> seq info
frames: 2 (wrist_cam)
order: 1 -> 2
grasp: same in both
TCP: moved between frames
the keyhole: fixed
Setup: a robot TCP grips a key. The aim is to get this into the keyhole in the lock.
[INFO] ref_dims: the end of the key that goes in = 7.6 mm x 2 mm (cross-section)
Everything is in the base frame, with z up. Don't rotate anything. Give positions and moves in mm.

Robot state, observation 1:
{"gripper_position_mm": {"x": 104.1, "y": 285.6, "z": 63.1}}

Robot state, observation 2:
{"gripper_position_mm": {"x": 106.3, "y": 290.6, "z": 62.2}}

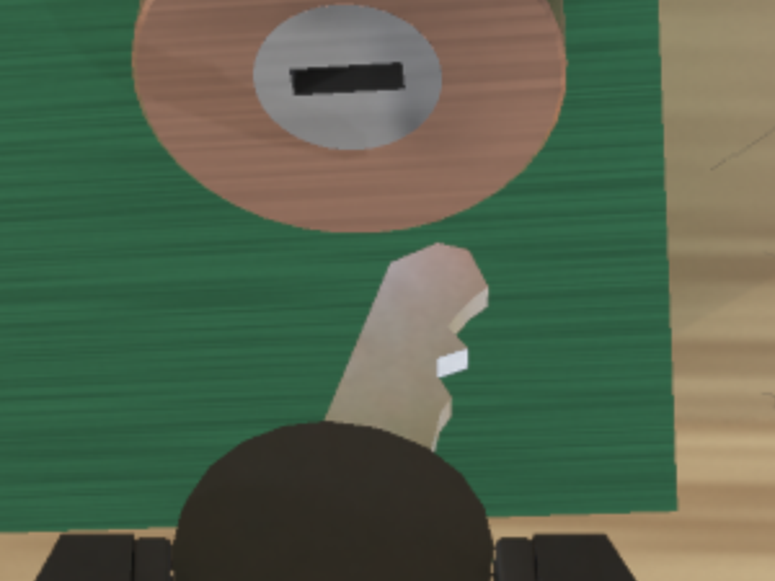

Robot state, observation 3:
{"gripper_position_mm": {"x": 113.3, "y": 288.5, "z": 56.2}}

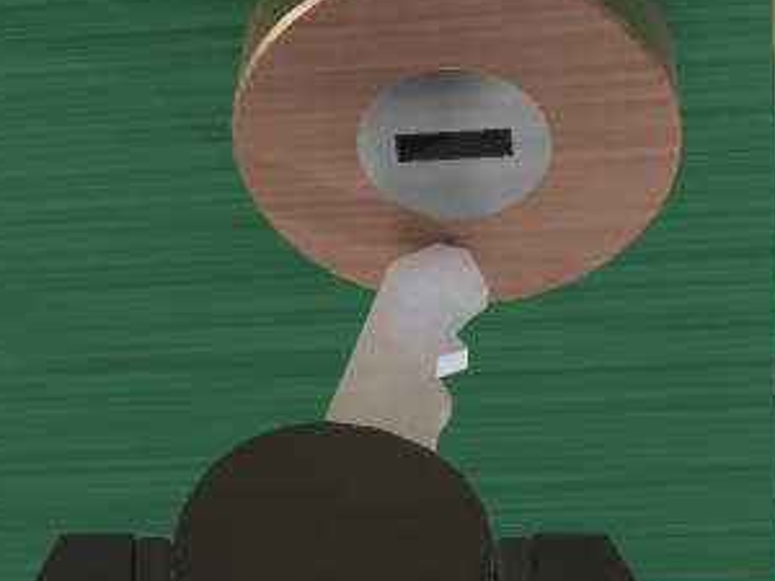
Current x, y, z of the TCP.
{"x": 113.3, "y": 288.5, "z": 56.2}
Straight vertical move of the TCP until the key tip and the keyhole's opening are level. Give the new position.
{"x": 113.3, "y": 288.5, "z": 55.7}
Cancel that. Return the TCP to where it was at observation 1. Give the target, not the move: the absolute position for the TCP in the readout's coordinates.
{"x": 104.1, "y": 285.6, "z": 63.1}
